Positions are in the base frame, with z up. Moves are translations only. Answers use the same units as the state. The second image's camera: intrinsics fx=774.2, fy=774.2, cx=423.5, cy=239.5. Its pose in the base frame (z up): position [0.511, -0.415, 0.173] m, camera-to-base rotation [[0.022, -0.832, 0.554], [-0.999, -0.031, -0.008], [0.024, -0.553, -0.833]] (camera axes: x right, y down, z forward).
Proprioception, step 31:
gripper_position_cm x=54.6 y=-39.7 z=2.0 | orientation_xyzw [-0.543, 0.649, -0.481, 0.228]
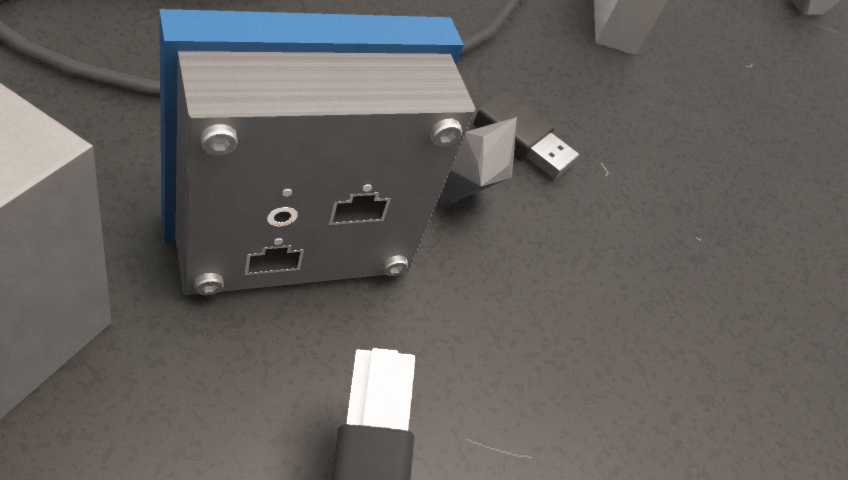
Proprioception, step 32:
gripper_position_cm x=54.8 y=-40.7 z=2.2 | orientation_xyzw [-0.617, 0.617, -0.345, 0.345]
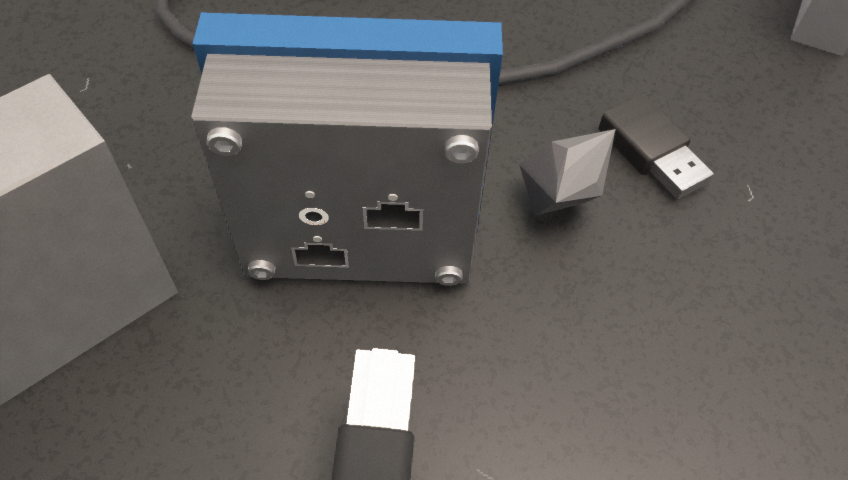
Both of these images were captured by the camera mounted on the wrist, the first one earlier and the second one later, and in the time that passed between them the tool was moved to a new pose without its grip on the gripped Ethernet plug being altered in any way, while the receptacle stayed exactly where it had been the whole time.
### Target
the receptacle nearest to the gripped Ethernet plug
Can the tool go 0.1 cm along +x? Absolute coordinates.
x=54.9 y=-40.7 z=2.2
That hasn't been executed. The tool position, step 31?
x=54.6 y=-39.7 z=2.0
